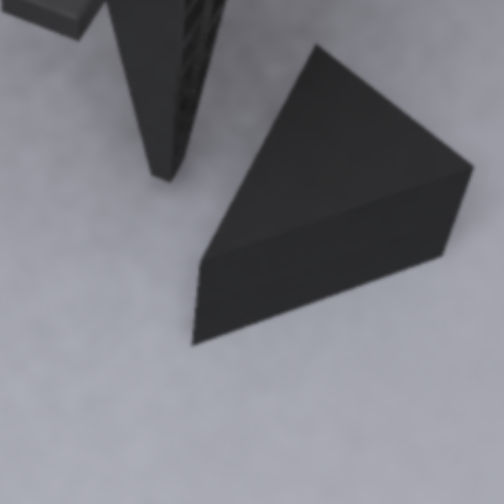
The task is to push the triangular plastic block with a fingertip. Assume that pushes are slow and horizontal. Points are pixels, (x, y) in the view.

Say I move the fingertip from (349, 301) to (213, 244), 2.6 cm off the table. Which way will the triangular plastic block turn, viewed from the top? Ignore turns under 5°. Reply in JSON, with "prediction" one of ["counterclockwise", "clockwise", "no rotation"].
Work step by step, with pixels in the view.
In the view, it goes mostly left.
The center of mass is at (321, 200). Projected to the push's height, it's at (325, 180).
The push's line passes below the center of mass.
Pushing left, below the center of mass, turns it clockwise.
Answer: {"prediction": "clockwise"}
